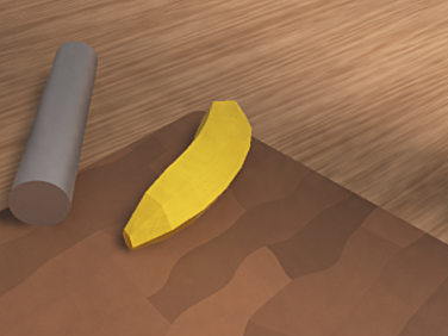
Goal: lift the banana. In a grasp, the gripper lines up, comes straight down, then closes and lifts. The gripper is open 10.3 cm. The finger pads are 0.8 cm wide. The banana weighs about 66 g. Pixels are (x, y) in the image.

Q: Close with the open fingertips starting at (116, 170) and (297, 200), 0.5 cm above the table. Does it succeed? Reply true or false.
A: true
